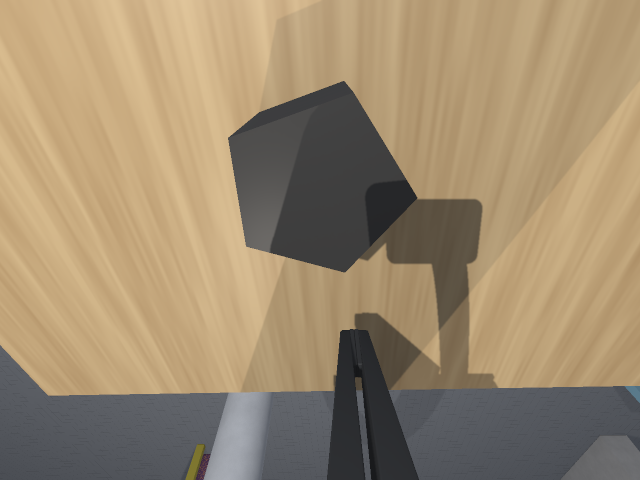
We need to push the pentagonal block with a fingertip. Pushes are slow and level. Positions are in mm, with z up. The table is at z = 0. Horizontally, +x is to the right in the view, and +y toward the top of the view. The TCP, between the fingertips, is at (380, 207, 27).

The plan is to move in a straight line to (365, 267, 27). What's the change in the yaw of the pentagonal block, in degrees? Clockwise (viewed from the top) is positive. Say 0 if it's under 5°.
0

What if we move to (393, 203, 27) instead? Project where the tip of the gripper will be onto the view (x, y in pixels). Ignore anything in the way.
(382, 340)

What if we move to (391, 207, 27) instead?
(378, 335)

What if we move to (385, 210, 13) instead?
(362, 308)

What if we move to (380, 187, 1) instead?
(347, 322)

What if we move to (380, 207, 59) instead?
(360, 404)
